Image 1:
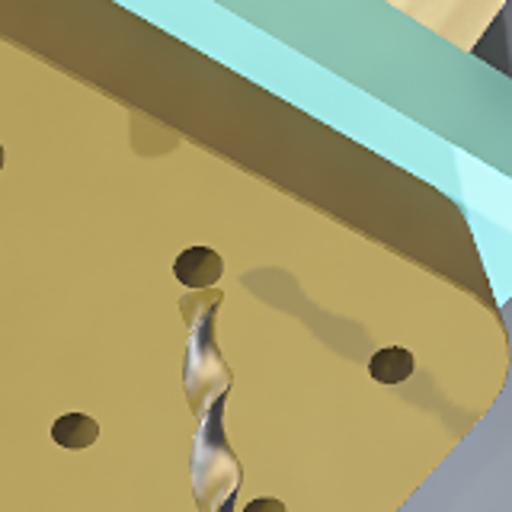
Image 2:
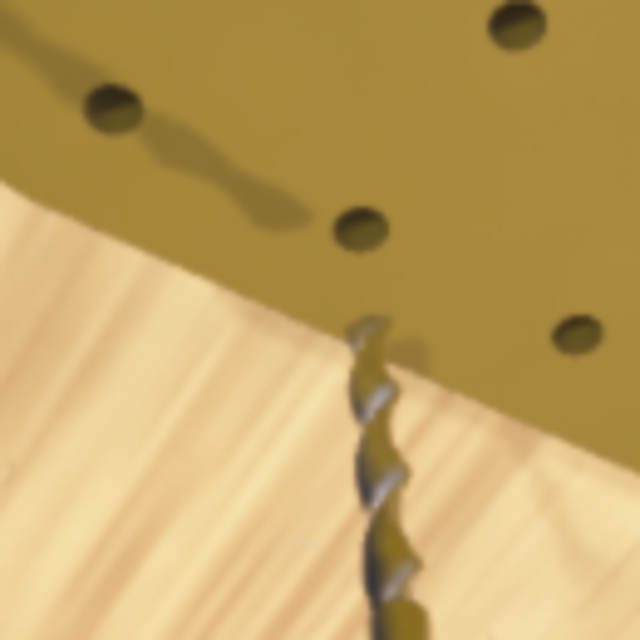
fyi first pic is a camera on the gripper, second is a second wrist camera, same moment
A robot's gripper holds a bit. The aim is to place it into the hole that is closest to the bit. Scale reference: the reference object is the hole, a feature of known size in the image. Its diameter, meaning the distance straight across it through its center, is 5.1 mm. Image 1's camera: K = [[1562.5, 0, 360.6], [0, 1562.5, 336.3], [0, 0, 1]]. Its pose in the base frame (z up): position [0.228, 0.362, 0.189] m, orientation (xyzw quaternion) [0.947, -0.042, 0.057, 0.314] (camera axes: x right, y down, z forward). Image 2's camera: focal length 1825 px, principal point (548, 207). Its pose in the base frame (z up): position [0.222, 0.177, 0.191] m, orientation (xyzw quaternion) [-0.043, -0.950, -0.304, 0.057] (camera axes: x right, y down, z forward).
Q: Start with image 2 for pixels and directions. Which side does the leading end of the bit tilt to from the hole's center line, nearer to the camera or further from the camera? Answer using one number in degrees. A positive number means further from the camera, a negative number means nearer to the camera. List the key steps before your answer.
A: If it were straight, the bit would be seen about 39° from end-on
It's seen about 31° from end-on
Its rear end leans 39 - 31 = 8° nearer to the camera, so its leading end points further from the camera
=> +8

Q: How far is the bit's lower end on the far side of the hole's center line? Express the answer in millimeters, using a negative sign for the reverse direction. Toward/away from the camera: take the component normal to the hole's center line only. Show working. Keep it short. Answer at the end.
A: Image 2: leading end at (369, 326), hole at (360, 229)
Image 1: leading end at (201, 297), hole at (198, 267)
Let g be the gap along the axis, d the offset away from image 2's camera, and s the offset to the right in image 2
s ≈ 0.0 mm
In image 2 it looks 8.4 mm out along the axis: 0.58 g + 0.81 d = 8.4
In image 1 it looks 2.8 mm out along the axis: 0.56 g - 0.83 d = 2.8
Solving: g = 9.9 mm, d = 3.3 mm
=> +3.3
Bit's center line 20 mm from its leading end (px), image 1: (214, 454)
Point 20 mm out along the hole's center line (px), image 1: (210, 389)
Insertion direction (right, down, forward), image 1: [-0.13, -0.59, 0.80]
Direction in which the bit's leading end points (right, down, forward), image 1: [-0.13, -0.69, 0.71]
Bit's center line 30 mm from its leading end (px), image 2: (390, 538)
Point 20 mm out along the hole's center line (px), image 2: (373, 373)
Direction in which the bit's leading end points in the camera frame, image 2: [-0.14, -0.45, 0.88]
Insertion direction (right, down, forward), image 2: [-0.13, -0.57, 0.81]
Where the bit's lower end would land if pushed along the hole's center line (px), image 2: (363, 258)
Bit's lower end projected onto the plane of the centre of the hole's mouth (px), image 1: (196, 240)

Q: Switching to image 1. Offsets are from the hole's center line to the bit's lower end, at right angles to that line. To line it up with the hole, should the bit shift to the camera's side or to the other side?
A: the other side

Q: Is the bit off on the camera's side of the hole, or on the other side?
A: the camera's side

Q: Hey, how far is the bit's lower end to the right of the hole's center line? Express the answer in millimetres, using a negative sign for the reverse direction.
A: 0.0
